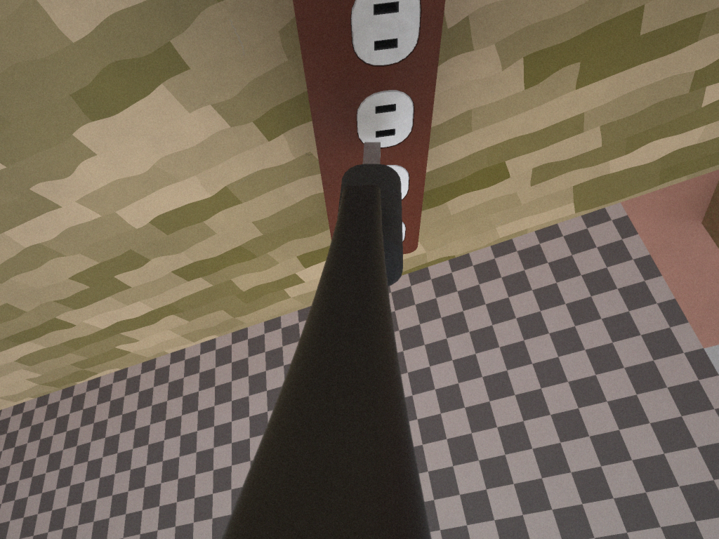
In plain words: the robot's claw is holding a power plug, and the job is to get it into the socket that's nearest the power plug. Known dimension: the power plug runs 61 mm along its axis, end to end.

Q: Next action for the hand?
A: Tilt the power plug's tail end 8 degrees right and 14 degrees farther from the camera, pivoting on its tip. Shift the power plug 8 mm right. Then push it straight in.
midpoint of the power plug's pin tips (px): [372, 157]
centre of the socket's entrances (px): [385, 121]
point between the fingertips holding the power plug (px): [364, 232]
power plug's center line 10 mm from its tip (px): [372, 172]
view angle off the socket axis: 42 degrees
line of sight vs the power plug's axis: 33 degrees
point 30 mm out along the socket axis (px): [399, 174]
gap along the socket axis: 18 mm
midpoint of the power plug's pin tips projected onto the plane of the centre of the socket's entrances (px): [366, 127]
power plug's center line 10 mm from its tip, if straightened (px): [377, 175]
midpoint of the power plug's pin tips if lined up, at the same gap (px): [393, 151]
